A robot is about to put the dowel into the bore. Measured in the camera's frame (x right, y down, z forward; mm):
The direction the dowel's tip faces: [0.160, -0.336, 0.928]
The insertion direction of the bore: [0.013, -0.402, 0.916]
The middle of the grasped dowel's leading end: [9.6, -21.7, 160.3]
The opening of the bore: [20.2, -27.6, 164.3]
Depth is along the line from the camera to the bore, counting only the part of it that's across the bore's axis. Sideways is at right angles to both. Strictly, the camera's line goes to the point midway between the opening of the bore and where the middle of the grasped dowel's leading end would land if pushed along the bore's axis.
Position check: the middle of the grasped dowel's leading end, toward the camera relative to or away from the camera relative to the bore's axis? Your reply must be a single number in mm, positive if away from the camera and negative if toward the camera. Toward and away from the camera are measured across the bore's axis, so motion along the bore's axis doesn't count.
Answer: 0.6
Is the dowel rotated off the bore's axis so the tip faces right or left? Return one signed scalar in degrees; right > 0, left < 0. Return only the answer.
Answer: 7
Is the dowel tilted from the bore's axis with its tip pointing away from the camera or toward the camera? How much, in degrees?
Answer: Away, 6°
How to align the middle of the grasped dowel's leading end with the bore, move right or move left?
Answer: Right
